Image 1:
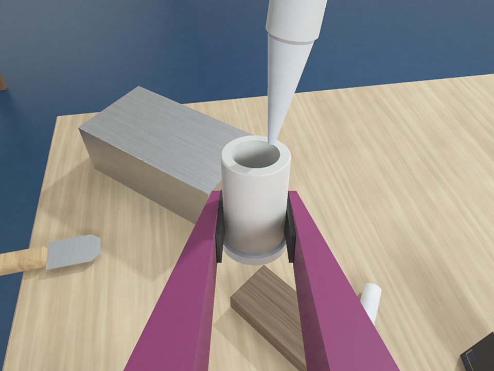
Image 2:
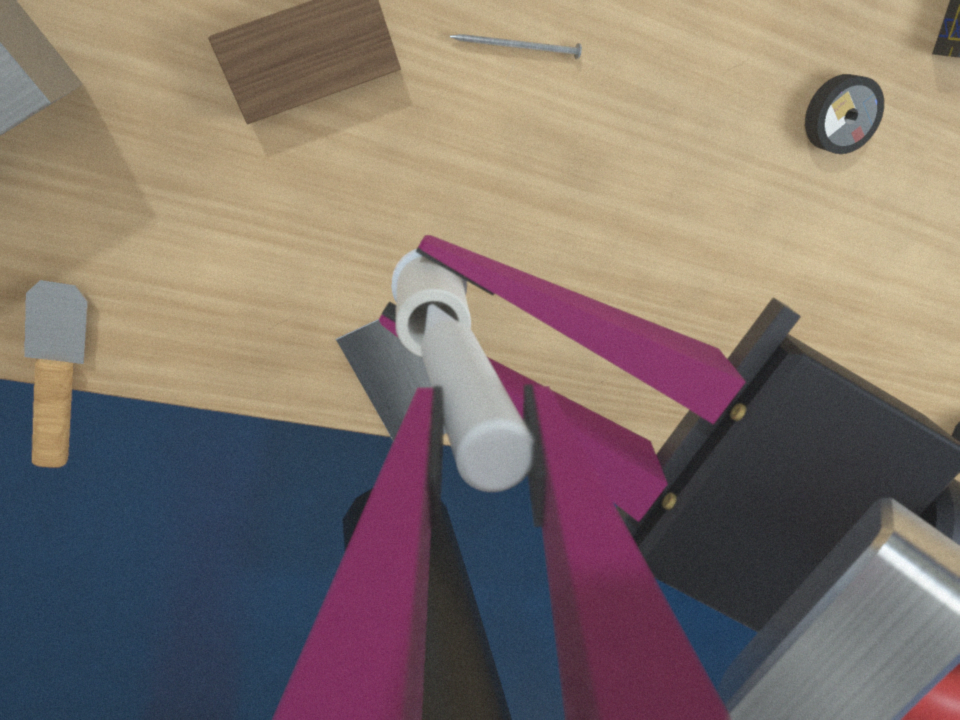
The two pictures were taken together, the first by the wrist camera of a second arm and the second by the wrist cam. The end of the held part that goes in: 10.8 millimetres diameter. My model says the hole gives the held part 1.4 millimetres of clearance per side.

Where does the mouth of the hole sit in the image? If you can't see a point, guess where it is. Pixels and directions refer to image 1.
(255, 153)
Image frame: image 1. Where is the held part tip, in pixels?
(271, 142)
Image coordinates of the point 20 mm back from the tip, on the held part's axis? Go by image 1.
(283, 75)
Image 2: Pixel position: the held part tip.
(432, 308)
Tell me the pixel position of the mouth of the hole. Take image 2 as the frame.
(433, 325)
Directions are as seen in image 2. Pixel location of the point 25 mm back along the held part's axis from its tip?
(445, 339)
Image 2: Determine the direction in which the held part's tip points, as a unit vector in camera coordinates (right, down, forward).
[-0.18, -0.34, 0.92]
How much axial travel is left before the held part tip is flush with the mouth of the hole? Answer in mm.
1.7 mm
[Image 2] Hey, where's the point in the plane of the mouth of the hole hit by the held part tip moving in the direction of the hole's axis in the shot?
(431, 306)
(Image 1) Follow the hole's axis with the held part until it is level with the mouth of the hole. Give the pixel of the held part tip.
(271, 147)
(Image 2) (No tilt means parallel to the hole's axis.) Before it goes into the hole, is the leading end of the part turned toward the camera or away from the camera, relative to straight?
away
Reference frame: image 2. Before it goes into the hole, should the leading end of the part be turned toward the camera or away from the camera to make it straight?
toward
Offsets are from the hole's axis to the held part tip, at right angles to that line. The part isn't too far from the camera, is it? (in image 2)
No, it isn't.
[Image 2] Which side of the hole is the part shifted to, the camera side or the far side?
The camera side, 5.3 mm.
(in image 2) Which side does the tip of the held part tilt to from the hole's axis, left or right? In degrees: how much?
5.2° left
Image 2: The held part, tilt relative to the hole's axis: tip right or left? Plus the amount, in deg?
5.2° left
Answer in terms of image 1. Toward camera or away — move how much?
3.1 mm toward the camera.
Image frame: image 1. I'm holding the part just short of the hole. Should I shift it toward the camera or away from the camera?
I should shift it toward the camera.
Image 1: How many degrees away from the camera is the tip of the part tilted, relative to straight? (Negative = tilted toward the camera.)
1.7°
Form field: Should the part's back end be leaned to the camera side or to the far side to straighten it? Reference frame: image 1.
The back end should be leaned 1.7° to the far side.
